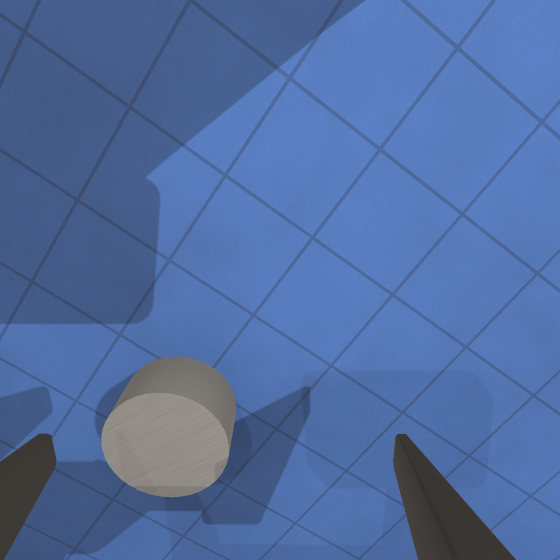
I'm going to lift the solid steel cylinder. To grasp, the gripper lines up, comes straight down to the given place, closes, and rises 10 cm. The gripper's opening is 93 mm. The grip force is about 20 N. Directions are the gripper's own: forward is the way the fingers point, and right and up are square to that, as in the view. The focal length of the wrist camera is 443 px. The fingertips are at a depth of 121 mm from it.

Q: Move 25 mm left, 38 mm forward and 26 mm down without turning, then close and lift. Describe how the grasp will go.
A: It's held firmly, and lifts cleanly.

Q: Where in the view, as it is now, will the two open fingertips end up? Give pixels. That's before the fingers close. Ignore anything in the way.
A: (49, 433) and (297, 434)

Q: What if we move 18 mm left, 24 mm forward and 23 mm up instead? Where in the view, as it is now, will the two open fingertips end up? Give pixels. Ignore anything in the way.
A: (20, 334) and (321, 333)

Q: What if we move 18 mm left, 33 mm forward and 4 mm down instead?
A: (51, 390) and (318, 390)
